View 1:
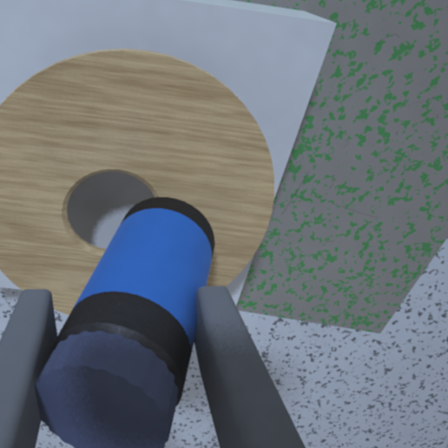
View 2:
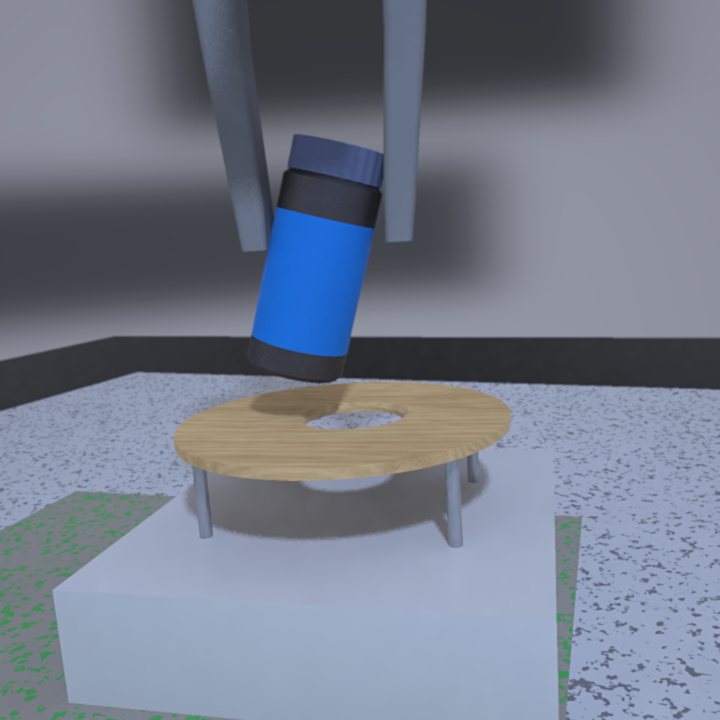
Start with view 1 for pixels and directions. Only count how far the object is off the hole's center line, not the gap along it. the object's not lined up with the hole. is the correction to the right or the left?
to the left
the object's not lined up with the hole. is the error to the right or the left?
to the right
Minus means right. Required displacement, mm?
22 mm
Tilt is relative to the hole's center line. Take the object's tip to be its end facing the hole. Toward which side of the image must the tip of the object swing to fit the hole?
Left
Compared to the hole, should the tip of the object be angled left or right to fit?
Left.
